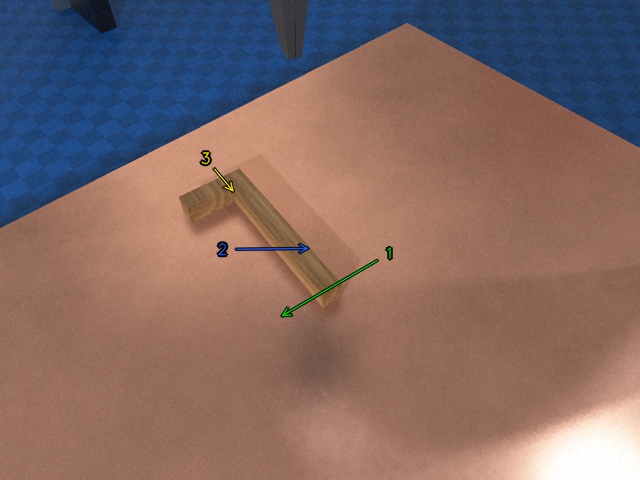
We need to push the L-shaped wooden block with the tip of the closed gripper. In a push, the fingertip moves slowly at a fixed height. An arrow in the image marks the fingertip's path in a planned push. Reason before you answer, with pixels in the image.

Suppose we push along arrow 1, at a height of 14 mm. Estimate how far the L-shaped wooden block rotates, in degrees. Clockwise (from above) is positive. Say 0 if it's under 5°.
Center of mass: (262, 224)
Path: (377, 260) to (282, 315)
Looking along the push, its line passes 88 mm left of the center of mass.
Pushing on the left turns it clockwise.
Answer: 24
